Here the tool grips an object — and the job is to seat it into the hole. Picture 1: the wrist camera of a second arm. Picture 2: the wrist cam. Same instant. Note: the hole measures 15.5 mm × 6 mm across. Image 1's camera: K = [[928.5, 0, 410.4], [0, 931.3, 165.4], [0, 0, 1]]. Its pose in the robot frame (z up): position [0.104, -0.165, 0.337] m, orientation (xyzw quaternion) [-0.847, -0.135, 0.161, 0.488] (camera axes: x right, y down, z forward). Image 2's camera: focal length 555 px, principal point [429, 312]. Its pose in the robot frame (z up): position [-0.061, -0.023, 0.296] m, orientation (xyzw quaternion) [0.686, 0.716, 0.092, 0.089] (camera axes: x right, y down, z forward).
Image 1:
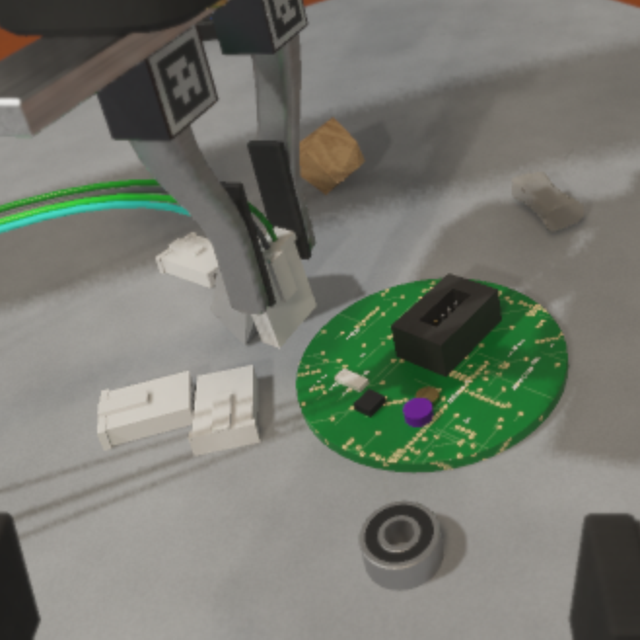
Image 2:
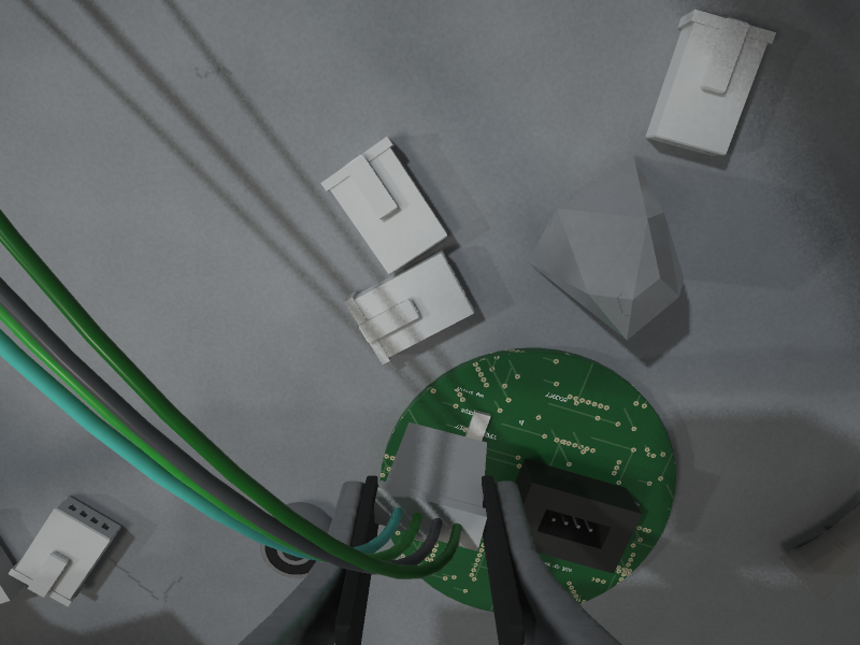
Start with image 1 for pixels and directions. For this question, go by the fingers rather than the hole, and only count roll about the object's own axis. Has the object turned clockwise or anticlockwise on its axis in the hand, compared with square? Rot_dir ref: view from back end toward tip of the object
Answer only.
clockwise

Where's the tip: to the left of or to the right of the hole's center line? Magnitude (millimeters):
left, 39.2 mm

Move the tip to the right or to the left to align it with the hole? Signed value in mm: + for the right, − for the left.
+39.2

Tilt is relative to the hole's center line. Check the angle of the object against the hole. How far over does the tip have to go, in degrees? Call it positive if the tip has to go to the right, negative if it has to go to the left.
-4°

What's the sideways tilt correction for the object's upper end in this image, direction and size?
Right, 4°

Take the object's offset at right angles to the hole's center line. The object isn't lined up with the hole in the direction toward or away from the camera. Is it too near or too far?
Too near

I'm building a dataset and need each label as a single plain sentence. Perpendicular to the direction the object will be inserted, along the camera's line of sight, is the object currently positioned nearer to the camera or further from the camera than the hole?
It is positioned nearer to the camera.

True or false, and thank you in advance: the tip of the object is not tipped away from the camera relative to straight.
False

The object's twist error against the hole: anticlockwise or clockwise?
The twist error is anticlockwise.
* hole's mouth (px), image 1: [445, 307]
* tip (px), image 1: [290, 324]
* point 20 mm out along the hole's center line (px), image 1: [435, 244]
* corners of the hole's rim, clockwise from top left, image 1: [418, 320], [453, 288], [471, 294], [436, 327]
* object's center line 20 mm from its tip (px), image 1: [267, 263]
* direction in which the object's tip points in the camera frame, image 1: [0.19, 0.80, 0.57]
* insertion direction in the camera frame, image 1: [0.14, 0.87, 0.47]
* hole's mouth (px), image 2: [573, 529]
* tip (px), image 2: [444, 444]
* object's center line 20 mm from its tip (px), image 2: [430, 505]
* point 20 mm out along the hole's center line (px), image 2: [600, 595]
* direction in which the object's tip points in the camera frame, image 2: [0.13, -0.24, 0.96]
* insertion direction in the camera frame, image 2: [0.00, -0.25, 0.97]
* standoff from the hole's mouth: 13.6 mm
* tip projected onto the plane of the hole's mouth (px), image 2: [443, 413]
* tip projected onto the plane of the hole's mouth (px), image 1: [301, 367]

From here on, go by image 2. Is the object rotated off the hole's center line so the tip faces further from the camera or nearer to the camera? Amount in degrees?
further, 2 deg

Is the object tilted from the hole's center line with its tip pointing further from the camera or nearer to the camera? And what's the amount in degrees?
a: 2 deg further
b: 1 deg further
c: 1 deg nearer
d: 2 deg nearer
a
